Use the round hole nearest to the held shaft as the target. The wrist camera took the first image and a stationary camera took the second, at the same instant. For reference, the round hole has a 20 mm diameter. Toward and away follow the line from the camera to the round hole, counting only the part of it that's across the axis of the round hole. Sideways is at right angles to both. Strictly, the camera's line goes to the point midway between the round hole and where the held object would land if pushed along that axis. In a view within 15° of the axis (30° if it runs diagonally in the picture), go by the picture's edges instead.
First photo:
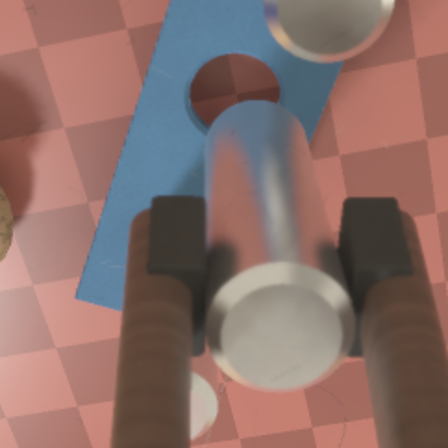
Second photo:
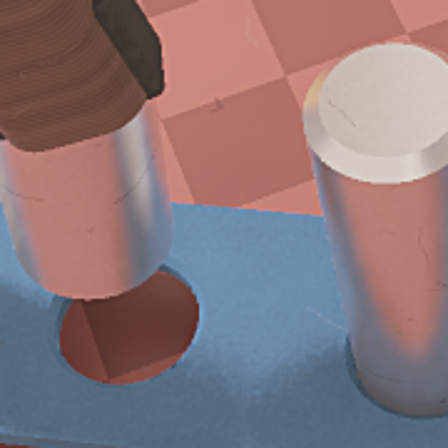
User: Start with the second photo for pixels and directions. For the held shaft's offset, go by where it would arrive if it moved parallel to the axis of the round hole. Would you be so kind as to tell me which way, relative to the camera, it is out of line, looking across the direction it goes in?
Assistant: Toward the camera

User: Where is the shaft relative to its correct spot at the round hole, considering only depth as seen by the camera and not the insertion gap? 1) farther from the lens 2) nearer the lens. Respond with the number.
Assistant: 2

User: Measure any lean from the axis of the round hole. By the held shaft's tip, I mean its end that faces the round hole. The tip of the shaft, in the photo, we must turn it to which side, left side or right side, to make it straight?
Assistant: right

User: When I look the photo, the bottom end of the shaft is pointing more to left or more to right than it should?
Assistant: left
